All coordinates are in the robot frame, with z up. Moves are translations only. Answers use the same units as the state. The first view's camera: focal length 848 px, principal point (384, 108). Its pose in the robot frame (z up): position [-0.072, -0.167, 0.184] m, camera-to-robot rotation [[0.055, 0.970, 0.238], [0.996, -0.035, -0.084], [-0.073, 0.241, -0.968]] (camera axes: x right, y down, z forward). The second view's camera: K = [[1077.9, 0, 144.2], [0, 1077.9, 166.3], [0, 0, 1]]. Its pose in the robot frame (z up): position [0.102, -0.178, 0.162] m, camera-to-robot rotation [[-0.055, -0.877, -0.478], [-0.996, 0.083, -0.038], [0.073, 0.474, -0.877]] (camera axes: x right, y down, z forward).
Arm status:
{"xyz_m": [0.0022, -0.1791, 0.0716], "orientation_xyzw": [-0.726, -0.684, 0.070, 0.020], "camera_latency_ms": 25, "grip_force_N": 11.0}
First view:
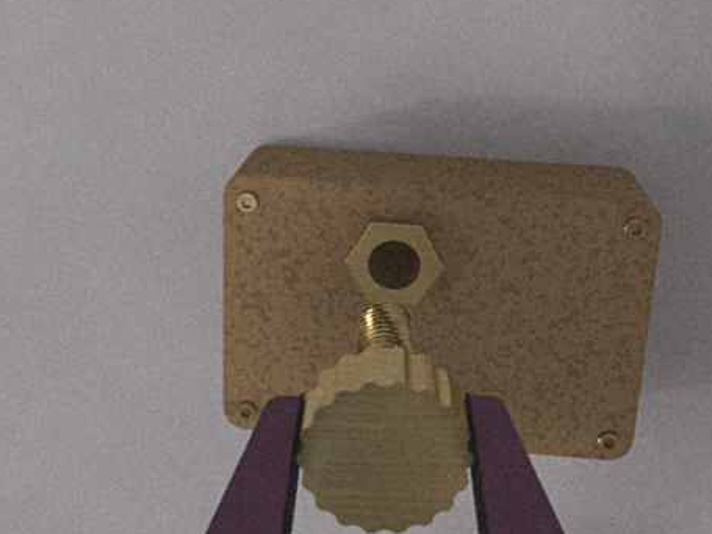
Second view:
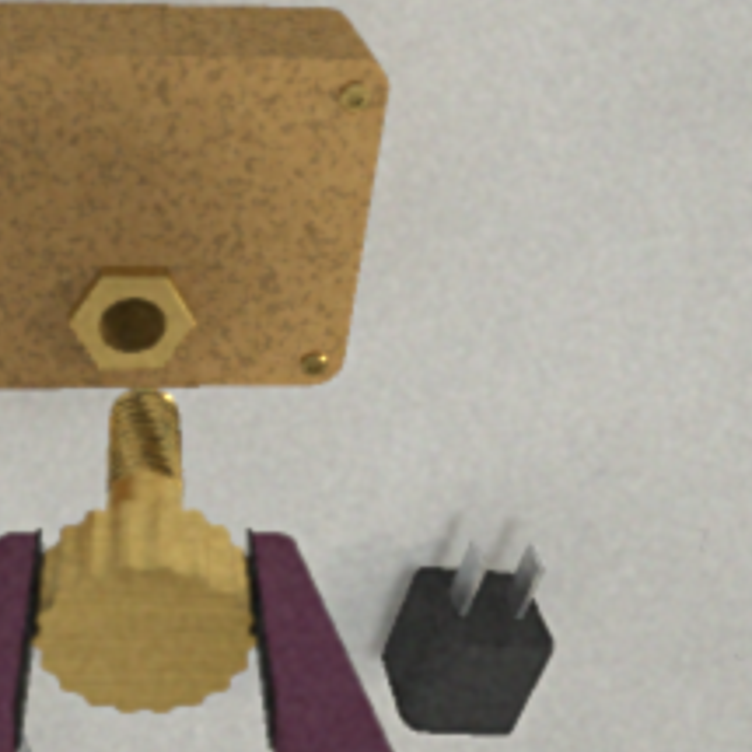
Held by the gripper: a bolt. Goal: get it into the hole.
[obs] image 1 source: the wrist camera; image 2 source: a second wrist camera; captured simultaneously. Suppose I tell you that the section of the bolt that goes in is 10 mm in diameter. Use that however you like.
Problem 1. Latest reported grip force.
11.0 N

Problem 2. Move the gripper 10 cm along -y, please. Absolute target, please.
[0.0022, -0.2791, 0.0716]
